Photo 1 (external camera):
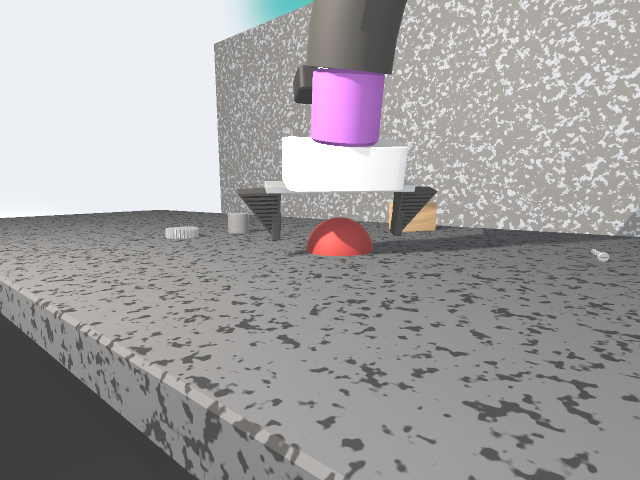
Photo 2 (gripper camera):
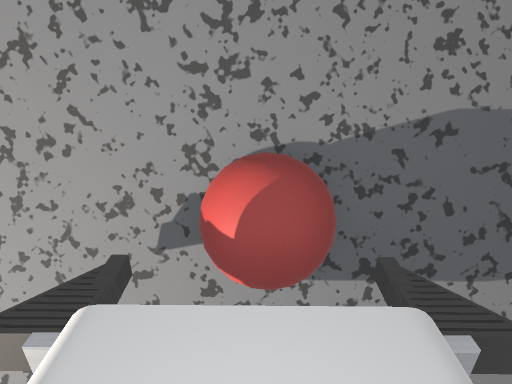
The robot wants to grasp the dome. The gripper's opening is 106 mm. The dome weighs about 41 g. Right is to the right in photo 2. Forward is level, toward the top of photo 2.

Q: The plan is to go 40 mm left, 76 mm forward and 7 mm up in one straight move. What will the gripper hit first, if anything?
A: Nothing
